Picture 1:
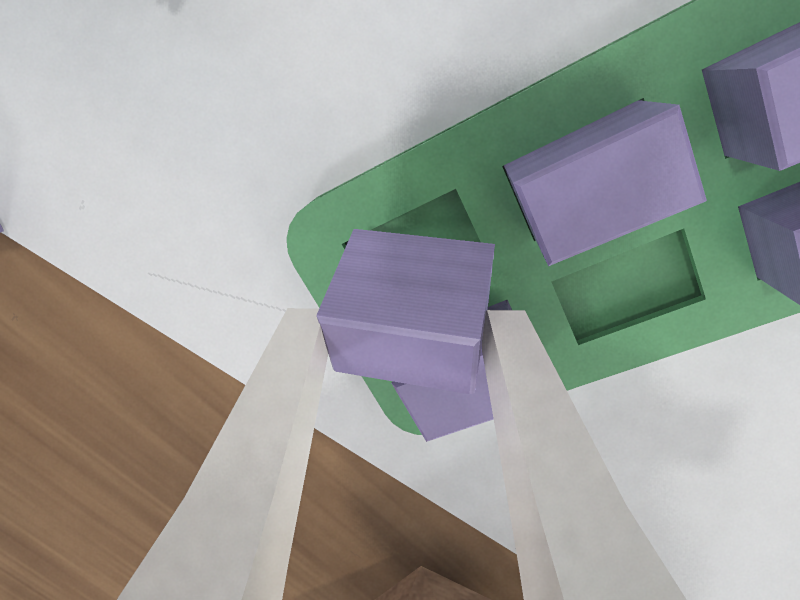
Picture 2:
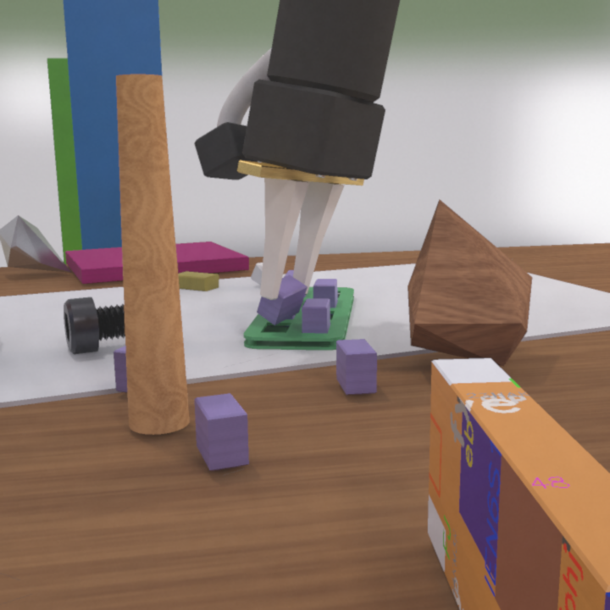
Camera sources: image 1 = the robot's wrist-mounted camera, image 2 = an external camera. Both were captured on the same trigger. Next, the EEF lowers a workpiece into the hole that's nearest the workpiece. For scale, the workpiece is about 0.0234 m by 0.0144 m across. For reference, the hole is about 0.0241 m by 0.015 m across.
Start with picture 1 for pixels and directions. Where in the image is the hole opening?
(414,252)
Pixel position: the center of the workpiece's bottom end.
(424,263)
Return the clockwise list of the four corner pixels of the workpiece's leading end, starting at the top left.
(359,229), (490,243), (484,296), (368,281)
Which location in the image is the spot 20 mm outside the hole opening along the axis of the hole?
(403,293)
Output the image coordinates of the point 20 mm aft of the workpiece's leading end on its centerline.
(398,358)
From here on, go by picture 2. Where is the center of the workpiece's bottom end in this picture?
(277,313)
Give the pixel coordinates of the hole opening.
(276,327)
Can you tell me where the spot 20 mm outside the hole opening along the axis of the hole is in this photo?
(275,294)
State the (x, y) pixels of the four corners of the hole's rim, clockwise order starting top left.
(267,322), (291,322), (286,332), (260,332)
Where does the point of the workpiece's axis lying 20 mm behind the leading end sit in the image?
(286,285)
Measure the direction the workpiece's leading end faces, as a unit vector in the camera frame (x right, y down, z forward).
[-0.27, 0.80, 0.53]
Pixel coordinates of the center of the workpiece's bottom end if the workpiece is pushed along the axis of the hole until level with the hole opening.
(277,326)
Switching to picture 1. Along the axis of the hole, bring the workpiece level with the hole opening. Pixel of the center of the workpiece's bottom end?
(427,249)
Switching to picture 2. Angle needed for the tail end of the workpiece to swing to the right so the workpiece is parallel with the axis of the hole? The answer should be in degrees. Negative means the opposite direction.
-16
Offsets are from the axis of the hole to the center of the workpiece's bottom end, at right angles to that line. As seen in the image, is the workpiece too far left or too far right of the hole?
Too far right
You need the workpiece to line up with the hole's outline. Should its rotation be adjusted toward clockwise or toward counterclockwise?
It should be adjusted toward counterclockwise.
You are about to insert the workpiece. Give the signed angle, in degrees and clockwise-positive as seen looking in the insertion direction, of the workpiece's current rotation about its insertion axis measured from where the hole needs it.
+28°
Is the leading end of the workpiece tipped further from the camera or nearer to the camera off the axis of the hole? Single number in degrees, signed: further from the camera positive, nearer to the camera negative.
22
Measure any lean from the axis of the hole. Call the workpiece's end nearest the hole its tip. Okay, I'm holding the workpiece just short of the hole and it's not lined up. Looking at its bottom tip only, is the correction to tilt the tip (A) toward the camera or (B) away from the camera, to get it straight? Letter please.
A
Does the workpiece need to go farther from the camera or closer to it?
Closer to the camera, by 2.2 mm.
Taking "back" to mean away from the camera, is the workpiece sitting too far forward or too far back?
too far back
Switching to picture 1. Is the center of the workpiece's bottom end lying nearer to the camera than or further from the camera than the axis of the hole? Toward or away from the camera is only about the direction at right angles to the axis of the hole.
Nearer
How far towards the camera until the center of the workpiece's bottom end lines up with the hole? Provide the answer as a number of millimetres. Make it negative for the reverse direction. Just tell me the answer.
-1.0
